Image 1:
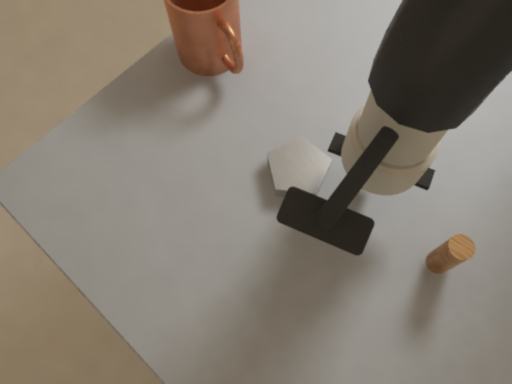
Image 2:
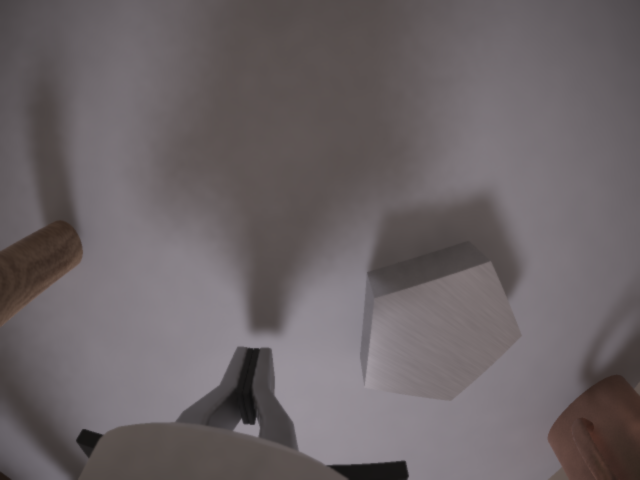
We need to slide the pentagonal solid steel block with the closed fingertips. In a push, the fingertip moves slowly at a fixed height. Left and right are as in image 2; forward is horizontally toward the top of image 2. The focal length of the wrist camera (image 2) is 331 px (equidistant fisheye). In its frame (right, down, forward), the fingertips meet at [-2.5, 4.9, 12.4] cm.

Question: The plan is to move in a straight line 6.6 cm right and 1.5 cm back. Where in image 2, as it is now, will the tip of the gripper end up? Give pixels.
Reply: [413, 387]

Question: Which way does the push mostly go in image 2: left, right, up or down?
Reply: right

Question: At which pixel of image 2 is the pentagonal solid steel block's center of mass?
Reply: [437, 329]

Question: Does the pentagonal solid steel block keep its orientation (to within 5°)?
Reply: No
